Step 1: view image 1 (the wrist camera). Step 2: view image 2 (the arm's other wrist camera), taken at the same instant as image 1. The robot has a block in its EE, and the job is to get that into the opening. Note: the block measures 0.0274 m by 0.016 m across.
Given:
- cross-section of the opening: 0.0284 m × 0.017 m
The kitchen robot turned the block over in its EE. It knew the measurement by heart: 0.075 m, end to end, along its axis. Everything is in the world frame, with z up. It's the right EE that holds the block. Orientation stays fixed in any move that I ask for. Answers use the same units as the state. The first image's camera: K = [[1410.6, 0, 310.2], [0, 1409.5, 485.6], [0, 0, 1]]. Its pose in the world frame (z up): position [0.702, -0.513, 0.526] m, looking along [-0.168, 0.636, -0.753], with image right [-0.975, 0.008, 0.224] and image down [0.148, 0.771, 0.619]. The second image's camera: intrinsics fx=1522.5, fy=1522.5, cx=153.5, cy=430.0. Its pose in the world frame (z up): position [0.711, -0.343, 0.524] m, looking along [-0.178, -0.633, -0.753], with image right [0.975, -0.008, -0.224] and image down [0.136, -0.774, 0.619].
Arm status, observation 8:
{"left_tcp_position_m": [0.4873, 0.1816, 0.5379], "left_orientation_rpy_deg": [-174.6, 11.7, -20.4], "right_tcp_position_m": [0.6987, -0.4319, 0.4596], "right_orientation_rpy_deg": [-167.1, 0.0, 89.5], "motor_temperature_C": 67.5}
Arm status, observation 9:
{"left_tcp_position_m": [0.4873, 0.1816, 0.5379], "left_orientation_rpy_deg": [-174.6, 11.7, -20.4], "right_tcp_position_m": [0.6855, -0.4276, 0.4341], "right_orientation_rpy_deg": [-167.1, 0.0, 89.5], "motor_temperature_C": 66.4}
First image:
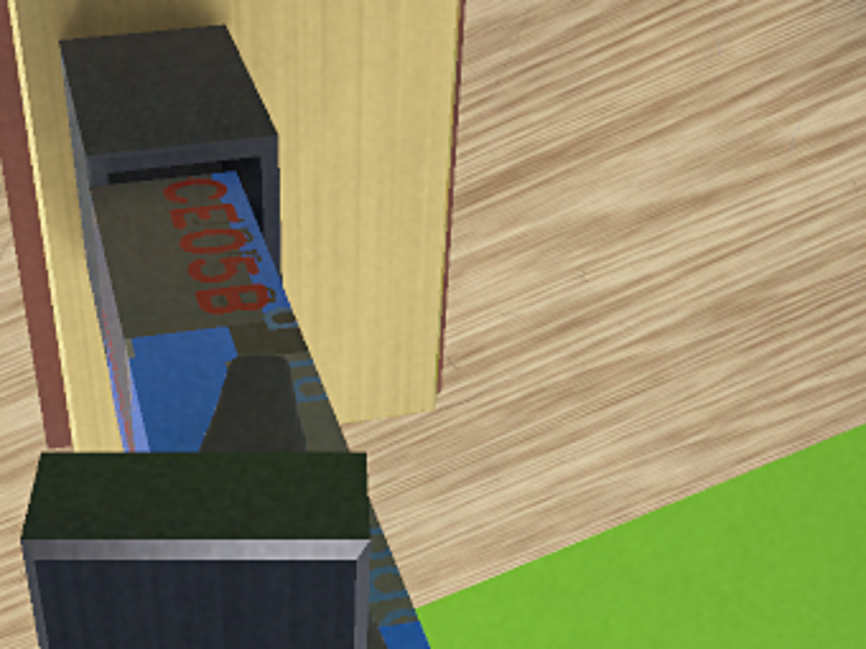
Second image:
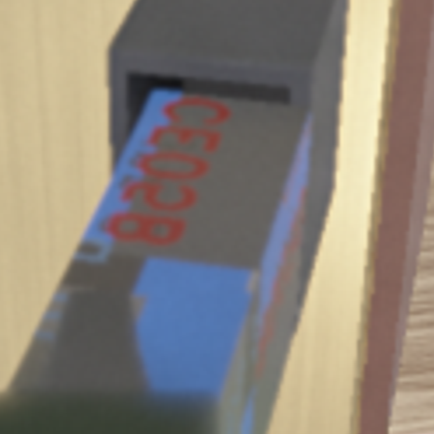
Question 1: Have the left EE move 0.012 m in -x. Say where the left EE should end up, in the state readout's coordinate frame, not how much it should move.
[0.4753, 0.1816, 0.5379]
